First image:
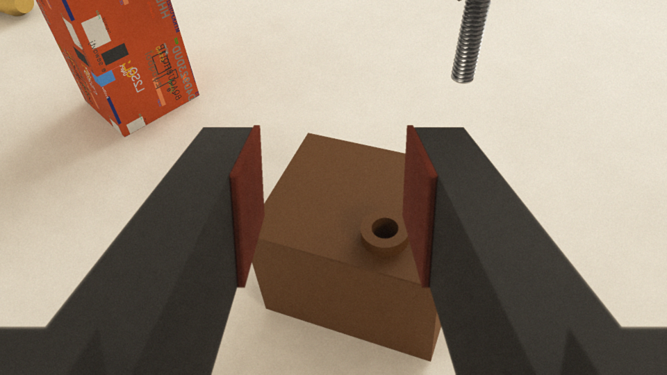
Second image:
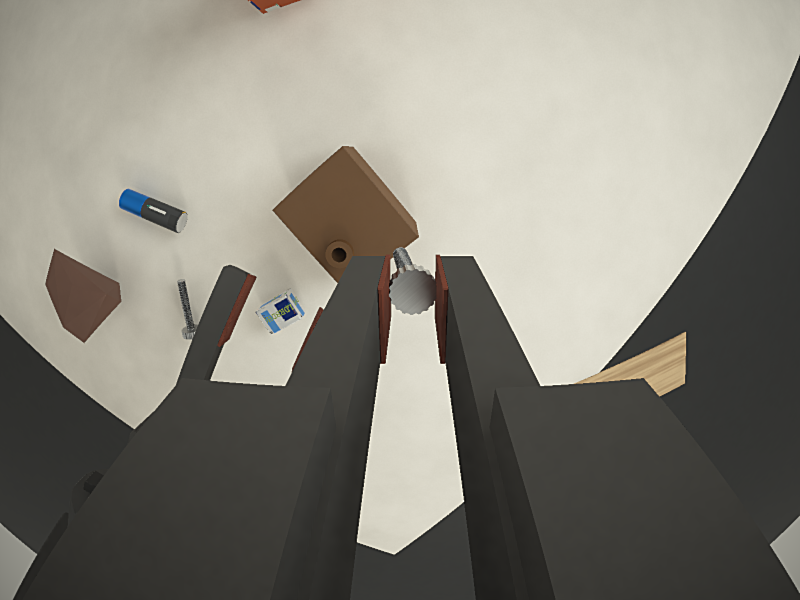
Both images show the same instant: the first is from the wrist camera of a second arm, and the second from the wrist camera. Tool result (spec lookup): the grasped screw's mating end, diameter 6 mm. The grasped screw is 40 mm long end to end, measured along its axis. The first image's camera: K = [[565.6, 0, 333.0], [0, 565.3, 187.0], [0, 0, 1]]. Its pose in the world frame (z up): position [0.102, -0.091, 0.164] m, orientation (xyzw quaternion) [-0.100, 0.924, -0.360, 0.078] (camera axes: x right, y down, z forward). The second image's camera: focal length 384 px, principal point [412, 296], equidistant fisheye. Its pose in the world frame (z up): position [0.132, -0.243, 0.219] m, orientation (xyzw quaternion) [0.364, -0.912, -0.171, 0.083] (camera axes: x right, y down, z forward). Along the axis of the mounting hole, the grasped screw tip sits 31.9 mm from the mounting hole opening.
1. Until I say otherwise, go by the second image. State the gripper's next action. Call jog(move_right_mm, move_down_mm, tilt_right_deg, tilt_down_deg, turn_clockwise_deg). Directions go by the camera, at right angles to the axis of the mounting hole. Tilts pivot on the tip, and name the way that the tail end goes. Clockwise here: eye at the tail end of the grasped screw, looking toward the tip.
jog(-29.5, 8.7, -6, -1, 0)
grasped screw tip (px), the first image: [462, 78]
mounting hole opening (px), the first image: [384, 228]
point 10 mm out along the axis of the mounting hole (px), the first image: [384, 203]
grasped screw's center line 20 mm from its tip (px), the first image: [477, 4]
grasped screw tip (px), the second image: [400, 254]
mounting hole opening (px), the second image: [339, 255]
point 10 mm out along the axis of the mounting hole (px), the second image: [335, 261]
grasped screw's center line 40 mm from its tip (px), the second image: [413, 292]
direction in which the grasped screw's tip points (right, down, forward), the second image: [-0.13, -0.38, 0.92]
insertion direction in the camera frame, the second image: [-0.03, -0.37, 0.93]
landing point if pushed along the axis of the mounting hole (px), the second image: [400, 236]
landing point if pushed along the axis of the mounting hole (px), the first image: [452, 166]
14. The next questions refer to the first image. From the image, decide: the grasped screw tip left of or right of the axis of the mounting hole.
right
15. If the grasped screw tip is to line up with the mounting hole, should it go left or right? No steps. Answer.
left
